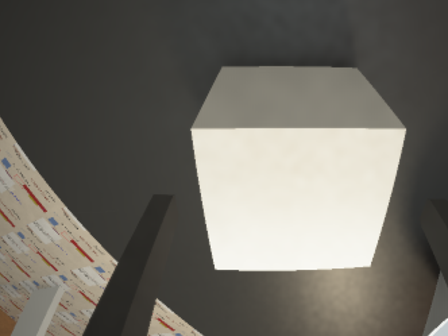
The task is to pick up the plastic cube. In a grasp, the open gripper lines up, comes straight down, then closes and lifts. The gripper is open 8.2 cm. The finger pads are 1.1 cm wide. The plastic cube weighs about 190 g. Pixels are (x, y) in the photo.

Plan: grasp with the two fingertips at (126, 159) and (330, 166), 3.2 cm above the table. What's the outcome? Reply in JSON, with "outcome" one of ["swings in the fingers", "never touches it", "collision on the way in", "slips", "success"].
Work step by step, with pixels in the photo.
Way in: a finger hits the plastic cube at (345, 202).
Answer: {"outcome": "collision on the way in"}
